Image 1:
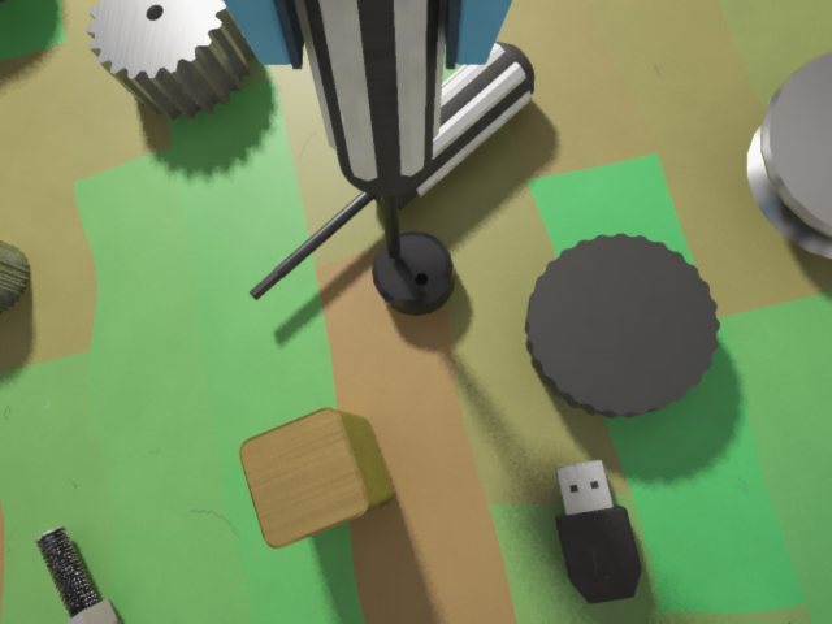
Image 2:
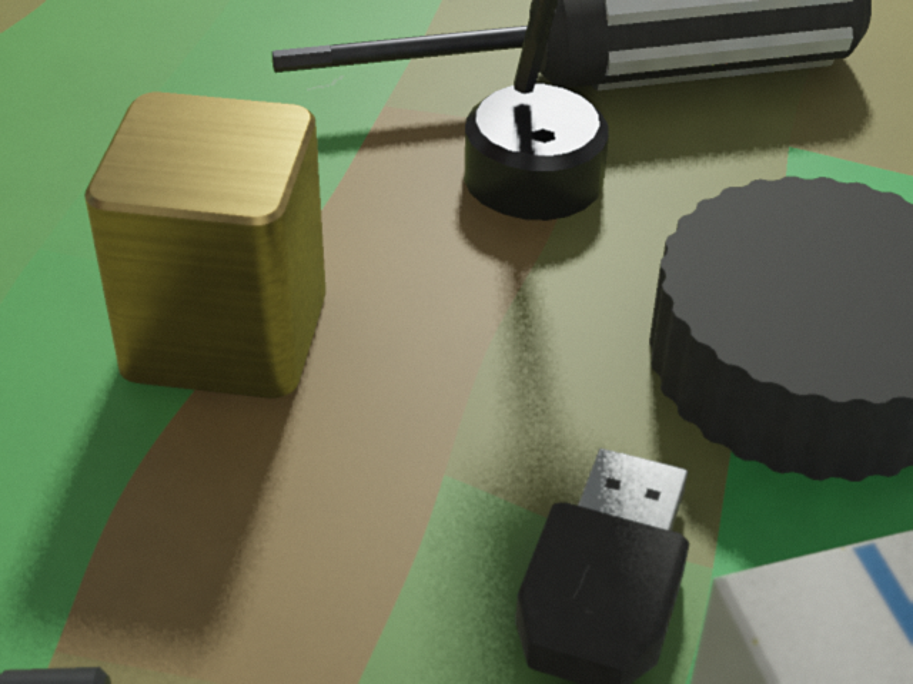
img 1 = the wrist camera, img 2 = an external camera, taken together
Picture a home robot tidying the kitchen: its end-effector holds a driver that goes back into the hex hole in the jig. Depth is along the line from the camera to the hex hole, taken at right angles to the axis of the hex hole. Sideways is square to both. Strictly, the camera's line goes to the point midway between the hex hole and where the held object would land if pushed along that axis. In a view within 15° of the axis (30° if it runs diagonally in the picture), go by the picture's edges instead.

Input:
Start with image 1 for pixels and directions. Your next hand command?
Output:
Swing the driver's rear end 9.6° left, pivoting on its bottom. Move the driver 3.5 mm right and 9.8 mm closer to the camera. Then guide it straight in.
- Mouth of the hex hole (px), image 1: (421, 279)
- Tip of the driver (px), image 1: (394, 253)
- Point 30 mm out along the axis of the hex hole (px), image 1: (403, 242)
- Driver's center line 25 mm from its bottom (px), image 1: (390, 211)
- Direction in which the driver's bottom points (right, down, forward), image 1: [0.00, 0.31, 0.95]
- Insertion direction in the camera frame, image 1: [0.14, 0.23, 0.96]
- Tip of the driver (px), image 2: (523, 89)
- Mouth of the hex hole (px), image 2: (543, 135)
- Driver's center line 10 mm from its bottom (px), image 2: (536, 37)
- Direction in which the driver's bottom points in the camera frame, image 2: [-0.19, 0.71, 0.68]
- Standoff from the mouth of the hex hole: 2.1 mm
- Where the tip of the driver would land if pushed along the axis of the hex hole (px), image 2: (522, 99)
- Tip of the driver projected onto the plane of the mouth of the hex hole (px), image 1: (395, 256)
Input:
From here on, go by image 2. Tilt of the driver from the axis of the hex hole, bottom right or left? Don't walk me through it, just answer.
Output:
Left
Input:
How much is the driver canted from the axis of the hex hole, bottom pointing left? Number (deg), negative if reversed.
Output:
9.6
